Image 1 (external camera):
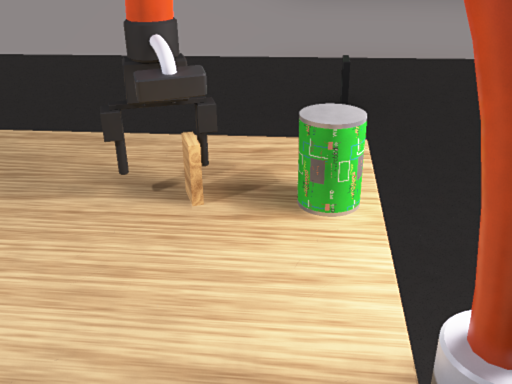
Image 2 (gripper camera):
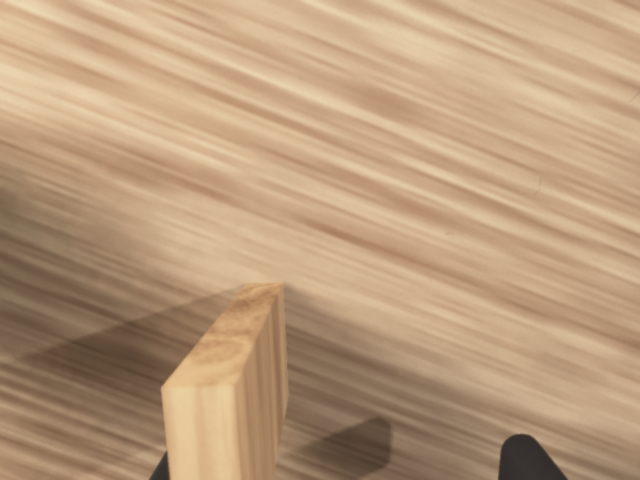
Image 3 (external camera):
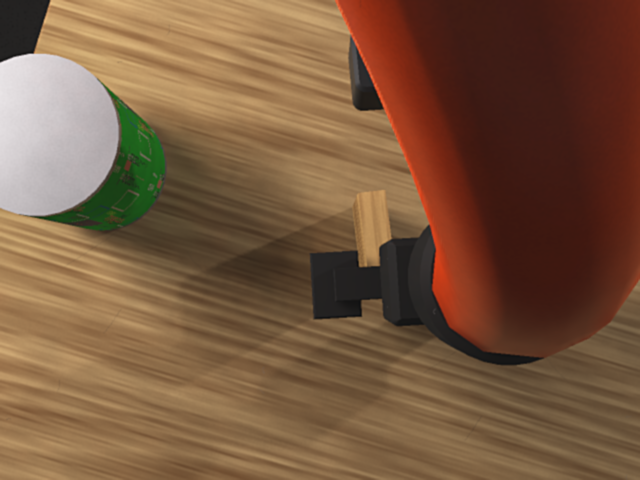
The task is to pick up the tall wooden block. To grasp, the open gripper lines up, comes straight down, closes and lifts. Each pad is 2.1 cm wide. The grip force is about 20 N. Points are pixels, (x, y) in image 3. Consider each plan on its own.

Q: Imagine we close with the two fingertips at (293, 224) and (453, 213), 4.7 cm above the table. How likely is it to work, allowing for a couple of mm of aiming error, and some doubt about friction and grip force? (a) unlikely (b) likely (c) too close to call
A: b

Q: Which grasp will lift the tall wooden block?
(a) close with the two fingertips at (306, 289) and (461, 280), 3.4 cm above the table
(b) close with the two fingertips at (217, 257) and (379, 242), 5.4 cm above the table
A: (a)

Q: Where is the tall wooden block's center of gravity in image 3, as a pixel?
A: (372, 240)

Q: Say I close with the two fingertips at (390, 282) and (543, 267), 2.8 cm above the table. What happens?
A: A finger hits the tall wooden block on the way in.

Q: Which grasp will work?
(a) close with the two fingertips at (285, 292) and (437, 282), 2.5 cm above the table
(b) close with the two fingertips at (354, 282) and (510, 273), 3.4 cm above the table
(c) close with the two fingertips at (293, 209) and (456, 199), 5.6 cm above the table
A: (a)

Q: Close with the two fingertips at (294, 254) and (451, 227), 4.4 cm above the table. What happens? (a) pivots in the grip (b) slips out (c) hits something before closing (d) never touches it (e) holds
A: e

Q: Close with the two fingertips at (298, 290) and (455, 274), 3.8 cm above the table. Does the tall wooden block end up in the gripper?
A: Yes.

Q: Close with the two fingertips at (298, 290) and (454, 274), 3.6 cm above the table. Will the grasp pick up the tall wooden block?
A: Yes
